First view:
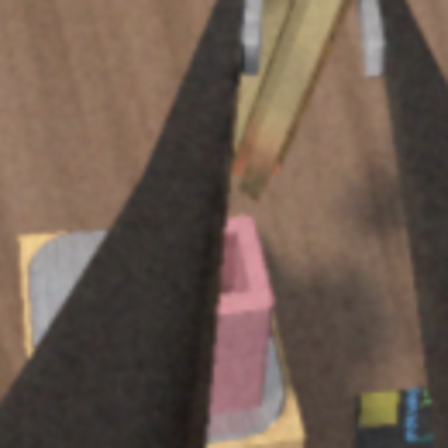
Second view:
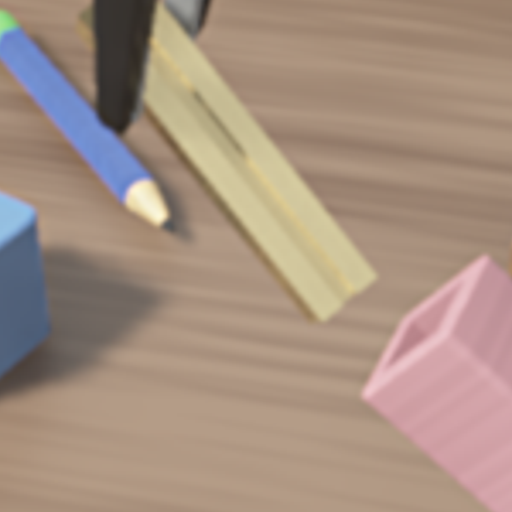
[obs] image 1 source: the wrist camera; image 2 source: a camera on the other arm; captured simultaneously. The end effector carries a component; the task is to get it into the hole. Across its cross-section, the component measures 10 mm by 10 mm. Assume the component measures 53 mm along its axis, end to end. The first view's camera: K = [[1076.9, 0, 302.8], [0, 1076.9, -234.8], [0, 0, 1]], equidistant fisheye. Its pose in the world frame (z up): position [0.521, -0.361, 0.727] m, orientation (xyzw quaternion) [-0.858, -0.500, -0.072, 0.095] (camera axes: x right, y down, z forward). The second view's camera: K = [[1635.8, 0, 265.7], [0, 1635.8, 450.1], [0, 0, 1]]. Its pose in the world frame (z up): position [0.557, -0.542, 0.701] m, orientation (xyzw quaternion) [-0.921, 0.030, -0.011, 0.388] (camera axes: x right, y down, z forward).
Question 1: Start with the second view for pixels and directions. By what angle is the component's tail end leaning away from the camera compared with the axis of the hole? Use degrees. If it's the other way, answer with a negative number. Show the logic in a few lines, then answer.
If it were straight, the component would be seen about 80° from end-on
It's seen about 85° from end-on
Its tail end leans 85 - 80 = 5° away from the camera, so its tip points towards the camera
Answer: 5
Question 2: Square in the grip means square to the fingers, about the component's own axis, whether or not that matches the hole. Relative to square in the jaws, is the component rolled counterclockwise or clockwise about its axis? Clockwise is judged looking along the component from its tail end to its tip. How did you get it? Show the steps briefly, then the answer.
Across its tip, its midline runs from (316, 323) to (369, 278)
Square in the fingers, that would run from (321, 320) to (363, 281)
So it's rolled about 27° clockwise
Answer: Clockwise
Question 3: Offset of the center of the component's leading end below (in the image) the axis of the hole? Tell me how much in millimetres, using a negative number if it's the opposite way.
4.8
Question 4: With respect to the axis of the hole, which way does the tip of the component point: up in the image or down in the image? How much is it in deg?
Down, 10°
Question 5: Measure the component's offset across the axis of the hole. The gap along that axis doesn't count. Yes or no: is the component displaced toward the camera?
No
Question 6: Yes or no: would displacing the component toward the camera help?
Yes
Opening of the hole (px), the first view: (207, 265)
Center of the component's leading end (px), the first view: (244, 166)
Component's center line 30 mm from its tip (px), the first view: (289, 52)
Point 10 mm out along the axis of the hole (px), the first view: (208, 231)
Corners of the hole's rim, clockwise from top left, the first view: (165, 239), (237, 231), (251, 291), (176, 300)
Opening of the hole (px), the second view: (423, 325)
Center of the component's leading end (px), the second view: (342, 300)
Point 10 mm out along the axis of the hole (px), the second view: (368, 276)
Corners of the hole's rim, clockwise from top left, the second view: (410, 320), (465, 277), (437, 331), (381, 373)
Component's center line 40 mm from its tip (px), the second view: (163, 76)
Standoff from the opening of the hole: 7.7 mm
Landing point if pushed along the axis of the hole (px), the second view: (382, 336)
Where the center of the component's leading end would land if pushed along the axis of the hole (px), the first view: (243, 193)
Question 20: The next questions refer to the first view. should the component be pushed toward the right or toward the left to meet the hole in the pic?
toward the left
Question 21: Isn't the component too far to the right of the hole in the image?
Yes
